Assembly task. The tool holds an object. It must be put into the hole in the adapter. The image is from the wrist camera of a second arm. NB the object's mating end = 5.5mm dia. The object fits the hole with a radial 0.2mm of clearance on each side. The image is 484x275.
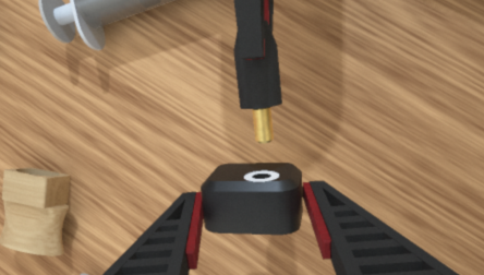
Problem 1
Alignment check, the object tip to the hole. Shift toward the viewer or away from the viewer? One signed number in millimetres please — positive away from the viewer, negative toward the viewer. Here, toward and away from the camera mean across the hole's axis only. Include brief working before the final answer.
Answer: Tip at [264, 141], hole at [261, 176]
Gap along the axis ≈ 9.8 mm
Pushed straight in, it lands at [266, 173]
Its miss has a component of 2.9 px away from the viewer
Scale that way ≈ 0.97 px/mm
Offset = 2.9 / 0.97 = 3.0 mm
=> -3.0

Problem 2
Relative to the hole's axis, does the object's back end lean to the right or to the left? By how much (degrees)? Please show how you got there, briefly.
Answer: Tip at [264, 141]
20 mm back along its center line: [257, 74]
If it were straight, that would be at [261, 74]
The difference has a component of 3.3 px to the left
At about 3.49 px/mm, that's 3.3 / 3.49 = 0.9 mm
Its back end leans asin(0.9 / 20) = 3° that way, so its tip points to the right
=> Left, 3°
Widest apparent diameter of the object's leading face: 13 px
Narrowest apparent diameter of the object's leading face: 3 px
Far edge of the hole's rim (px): [261, 173]
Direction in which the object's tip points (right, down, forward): [0.13, 0.95, 0.29]
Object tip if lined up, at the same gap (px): [259, 144]
